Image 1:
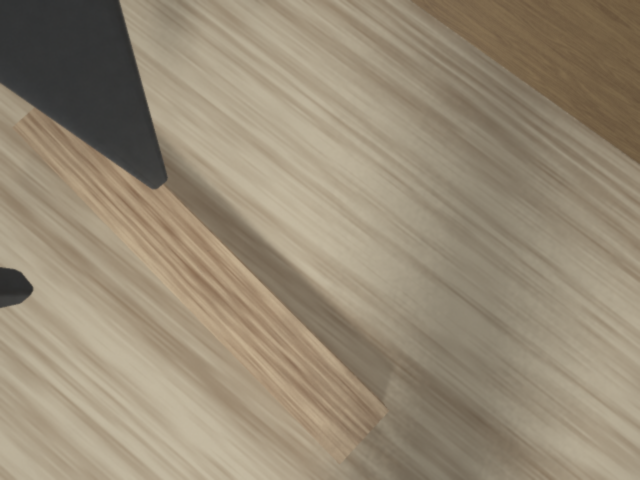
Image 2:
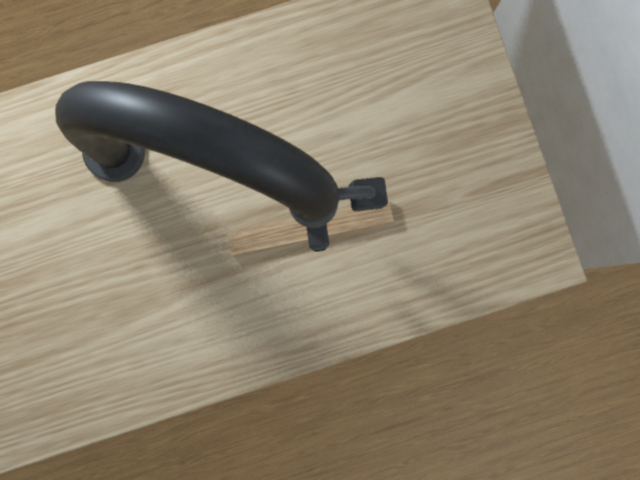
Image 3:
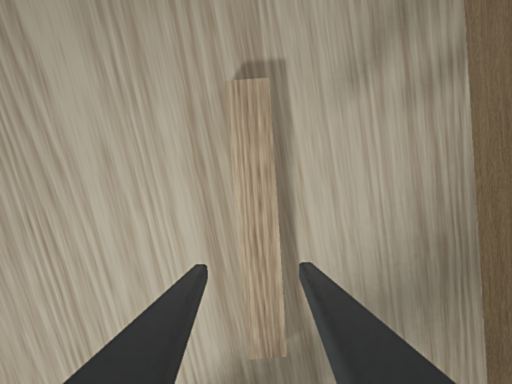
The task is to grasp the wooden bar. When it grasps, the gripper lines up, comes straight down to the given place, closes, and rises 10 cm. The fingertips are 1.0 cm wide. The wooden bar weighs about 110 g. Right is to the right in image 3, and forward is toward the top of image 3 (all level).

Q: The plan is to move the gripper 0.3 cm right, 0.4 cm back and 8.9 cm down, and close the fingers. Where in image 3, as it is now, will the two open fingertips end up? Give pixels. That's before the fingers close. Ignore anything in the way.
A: (228, 229) and (284, 228)

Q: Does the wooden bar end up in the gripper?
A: No

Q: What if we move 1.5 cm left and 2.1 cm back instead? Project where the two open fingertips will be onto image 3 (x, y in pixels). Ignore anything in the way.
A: (180, 310) and (269, 308)

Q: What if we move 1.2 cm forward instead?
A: (207, 249) and (299, 247)

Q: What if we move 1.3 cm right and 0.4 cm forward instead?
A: (233, 265) and (324, 263)

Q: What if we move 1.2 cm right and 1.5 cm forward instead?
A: (231, 243) and (323, 242)

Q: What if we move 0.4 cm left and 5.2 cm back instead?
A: (203, 363) and (289, 361)

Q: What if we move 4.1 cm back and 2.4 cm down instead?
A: (215, 318) and (290, 316)

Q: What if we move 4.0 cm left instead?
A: (127, 272) and (219, 271)

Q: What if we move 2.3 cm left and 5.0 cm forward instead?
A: (155, 173) and (252, 171)
